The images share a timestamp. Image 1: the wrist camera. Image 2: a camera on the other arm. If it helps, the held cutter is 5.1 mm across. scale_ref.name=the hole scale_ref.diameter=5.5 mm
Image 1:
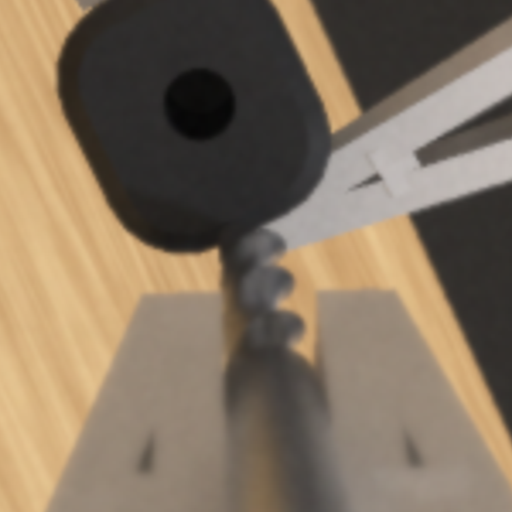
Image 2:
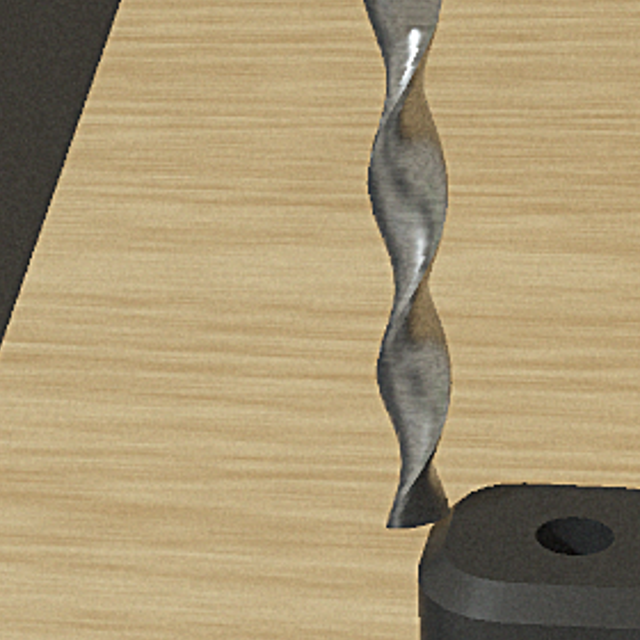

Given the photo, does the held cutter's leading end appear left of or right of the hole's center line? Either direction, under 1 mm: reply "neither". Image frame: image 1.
Right

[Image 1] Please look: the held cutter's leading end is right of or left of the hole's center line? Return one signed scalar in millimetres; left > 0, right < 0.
-4

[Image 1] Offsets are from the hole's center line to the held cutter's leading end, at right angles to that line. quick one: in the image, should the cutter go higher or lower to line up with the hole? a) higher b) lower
a

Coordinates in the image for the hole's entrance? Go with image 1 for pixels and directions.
(199, 104)

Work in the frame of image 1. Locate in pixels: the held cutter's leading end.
(251, 244)

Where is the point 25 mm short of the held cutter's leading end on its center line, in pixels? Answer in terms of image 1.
(261, 320)

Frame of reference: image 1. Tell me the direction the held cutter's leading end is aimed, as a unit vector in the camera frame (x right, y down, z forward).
[-0.02, -0.01, 1.00]

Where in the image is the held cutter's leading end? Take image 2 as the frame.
(418, 518)

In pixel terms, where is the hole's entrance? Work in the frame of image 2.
(574, 535)

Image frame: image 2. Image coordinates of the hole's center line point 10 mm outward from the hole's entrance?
(578, 403)

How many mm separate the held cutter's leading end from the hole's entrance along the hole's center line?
0 mm

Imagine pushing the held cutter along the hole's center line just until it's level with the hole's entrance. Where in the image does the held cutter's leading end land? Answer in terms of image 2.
(418, 520)

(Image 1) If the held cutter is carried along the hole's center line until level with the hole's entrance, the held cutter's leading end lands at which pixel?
(251, 243)

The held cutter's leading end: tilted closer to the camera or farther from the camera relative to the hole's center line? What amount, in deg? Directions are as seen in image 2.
0°

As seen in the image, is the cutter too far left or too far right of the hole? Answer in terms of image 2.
Too far left

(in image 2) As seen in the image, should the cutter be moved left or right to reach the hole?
Right
